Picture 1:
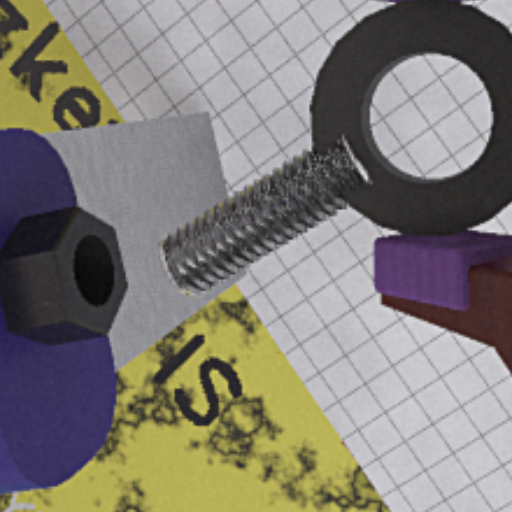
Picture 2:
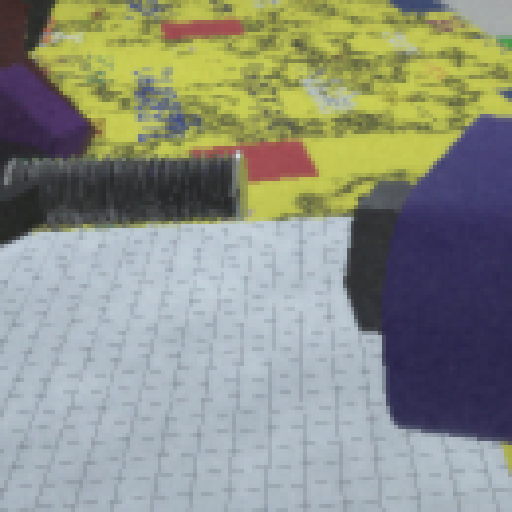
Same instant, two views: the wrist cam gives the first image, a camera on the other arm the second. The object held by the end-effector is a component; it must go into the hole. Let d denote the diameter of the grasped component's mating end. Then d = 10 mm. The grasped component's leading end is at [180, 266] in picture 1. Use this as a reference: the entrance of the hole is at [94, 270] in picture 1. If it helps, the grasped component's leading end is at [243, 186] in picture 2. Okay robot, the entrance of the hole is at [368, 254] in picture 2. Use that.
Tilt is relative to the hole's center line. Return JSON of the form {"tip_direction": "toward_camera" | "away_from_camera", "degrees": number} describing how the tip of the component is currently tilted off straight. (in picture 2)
{"tip_direction": "away_from_camera", "degrees": 17}
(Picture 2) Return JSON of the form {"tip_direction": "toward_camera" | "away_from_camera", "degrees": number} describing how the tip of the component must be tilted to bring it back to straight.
{"tip_direction": "toward_camera", "degrees": 17}
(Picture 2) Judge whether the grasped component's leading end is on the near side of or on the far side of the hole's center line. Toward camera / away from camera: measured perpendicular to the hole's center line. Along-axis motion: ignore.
Near side
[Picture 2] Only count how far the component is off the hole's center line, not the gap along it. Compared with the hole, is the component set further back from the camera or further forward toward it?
Further forward
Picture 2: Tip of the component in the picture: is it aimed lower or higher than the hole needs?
higher
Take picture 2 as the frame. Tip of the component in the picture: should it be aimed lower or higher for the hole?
lower
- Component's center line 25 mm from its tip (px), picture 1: [328, 177]
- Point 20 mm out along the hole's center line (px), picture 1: [213, 246]
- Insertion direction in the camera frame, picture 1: [-0.95, 0.22, 0.21]
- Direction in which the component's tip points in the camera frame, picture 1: [-0.84, 0.52, 0.18]
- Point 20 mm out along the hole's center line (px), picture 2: [231, 240]
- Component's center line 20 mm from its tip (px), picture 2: [94, 192]
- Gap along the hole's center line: 17.9 mm
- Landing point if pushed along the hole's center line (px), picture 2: [368, 197]
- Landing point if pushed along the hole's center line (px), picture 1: [67, 288]
